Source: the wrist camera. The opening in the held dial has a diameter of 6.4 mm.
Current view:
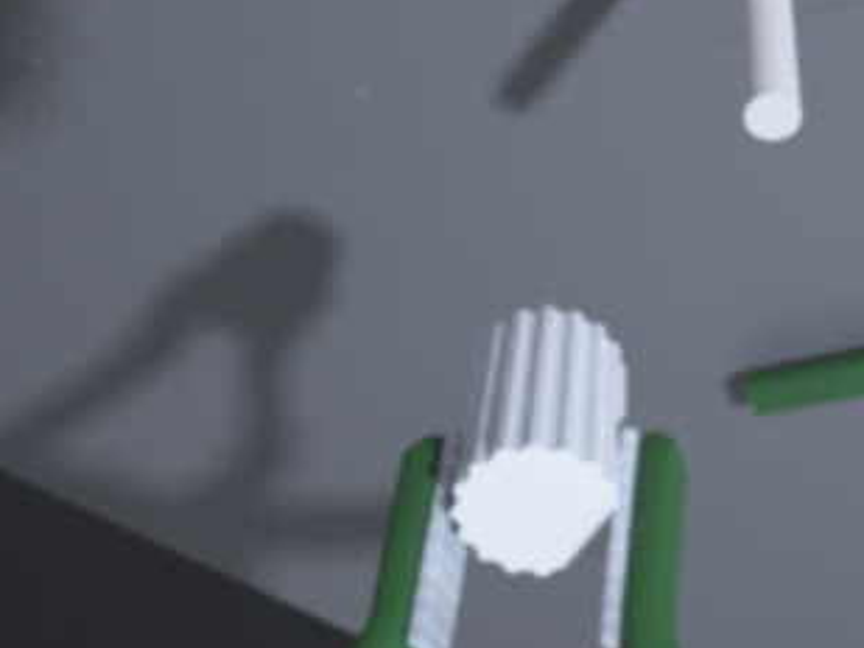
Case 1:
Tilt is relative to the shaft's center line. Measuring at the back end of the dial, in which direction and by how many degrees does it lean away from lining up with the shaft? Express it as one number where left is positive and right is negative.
-1.5°
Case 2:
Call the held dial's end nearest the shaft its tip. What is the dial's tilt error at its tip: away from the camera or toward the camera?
The tip is off by 16.1° away from the camera.
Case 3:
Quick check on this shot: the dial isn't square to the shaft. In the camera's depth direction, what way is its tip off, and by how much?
Away from the camera, 16.1°
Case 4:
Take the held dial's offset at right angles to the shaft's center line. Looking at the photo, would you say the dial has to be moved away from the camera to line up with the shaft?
No
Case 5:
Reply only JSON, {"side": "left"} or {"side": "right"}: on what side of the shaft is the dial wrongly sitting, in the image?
{"side": "left"}
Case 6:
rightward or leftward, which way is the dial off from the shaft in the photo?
leftward
